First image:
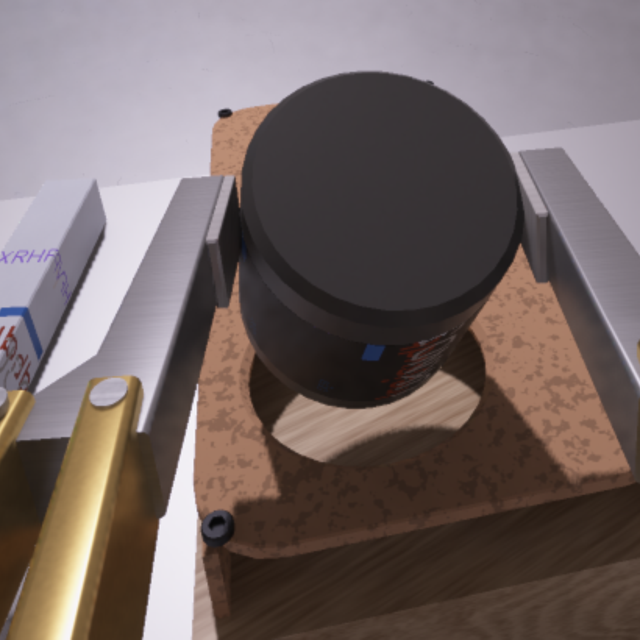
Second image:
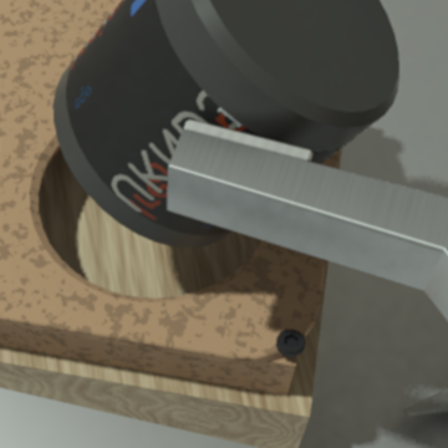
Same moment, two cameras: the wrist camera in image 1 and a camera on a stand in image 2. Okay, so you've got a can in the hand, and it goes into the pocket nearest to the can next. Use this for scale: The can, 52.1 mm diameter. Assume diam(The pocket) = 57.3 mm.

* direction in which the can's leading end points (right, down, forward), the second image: [-0.49, 0.42, 0.76]
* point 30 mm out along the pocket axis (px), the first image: x=355, y=253
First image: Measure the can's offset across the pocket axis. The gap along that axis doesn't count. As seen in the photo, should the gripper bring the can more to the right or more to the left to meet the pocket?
It should bring it more to the right.
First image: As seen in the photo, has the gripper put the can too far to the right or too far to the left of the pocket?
It has put it too far to the left.
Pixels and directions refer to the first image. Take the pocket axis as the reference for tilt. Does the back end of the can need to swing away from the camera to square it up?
Yes
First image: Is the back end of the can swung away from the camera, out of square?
No
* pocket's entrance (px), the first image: x=365, y=358
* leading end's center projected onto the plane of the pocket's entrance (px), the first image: x=357, y=358
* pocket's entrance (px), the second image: x=154, y=191
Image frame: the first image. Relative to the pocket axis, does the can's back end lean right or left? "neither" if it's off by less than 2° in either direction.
right
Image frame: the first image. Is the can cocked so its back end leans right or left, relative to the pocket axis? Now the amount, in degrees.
right, 9.5°
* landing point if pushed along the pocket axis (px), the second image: x=150, y=197
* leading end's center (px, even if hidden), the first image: x=350, y=290
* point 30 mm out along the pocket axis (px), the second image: x=154, y=113
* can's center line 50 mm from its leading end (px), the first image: x=384, y=184
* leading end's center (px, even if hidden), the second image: x=150, y=148
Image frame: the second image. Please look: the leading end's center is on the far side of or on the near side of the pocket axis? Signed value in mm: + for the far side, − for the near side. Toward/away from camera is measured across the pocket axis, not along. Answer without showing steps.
-1.8
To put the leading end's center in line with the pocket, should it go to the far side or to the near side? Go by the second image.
far side
